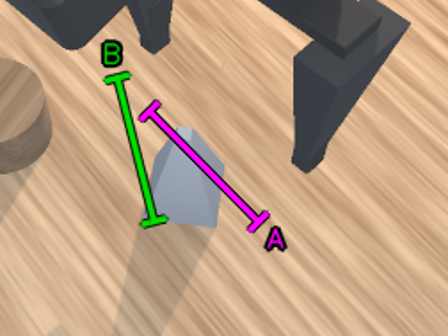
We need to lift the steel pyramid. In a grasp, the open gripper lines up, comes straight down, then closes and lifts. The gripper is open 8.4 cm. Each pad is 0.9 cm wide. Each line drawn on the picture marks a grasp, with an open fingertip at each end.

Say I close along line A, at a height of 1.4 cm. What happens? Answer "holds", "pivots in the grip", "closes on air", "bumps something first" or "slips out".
slips out
